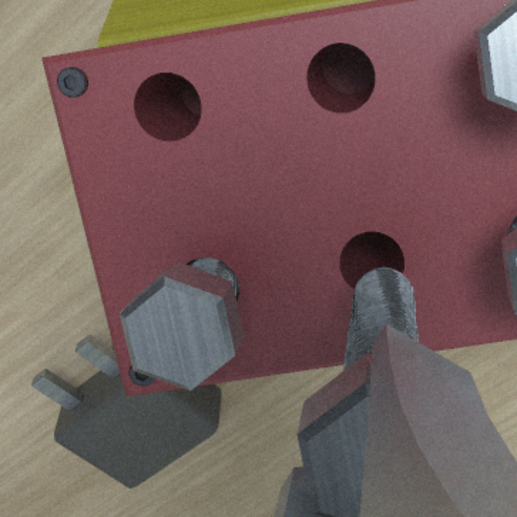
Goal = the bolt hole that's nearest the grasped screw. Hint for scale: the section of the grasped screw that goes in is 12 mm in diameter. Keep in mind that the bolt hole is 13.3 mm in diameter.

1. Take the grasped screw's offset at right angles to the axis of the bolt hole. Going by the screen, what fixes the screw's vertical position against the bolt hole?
Bring it higher
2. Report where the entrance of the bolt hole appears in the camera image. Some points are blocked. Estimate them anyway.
[372, 263]
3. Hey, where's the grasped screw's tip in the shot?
[383, 295]
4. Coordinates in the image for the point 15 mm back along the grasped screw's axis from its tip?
[383, 318]
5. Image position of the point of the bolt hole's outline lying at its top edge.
[372, 231]
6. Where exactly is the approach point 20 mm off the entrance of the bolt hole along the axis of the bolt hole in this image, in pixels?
[370, 290]
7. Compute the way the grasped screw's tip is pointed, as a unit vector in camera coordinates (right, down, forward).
[0.02, -0.29, 0.96]
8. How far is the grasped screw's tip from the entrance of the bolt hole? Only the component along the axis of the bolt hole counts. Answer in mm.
Unclear from nearly end-on: about 0 to 15 mm. A look from the side would help.
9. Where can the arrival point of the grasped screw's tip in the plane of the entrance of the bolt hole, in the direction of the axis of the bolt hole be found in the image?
[384, 280]
